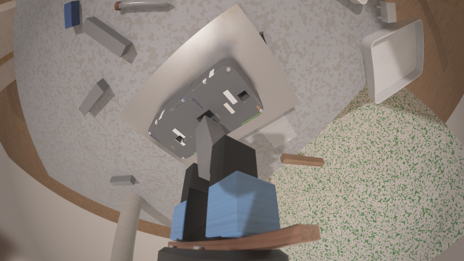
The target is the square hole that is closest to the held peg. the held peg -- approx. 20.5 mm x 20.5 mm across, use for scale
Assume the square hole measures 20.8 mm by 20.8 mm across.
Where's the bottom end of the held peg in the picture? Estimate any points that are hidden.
(207, 127)
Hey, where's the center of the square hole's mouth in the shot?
(208, 119)
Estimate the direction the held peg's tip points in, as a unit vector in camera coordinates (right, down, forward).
[-0.24, -0.35, 0.91]
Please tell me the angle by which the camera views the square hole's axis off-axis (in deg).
37°
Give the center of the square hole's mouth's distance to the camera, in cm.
20.0 cm
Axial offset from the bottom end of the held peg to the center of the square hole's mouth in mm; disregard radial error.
13.8 mm
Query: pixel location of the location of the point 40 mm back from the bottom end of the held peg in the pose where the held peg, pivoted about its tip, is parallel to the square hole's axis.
(205, 153)
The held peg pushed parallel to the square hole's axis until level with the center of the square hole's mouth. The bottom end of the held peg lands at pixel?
(208, 119)
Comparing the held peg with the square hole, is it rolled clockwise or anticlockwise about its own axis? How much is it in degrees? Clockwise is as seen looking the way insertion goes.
Anticlockwise, 16°
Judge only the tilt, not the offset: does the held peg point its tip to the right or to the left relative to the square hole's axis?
Left
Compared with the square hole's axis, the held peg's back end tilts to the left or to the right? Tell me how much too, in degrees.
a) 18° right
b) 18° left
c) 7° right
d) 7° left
c
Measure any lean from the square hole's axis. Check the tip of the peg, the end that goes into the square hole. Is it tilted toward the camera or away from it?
Away from it
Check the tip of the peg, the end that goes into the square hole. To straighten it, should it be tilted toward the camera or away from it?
Toward the camera
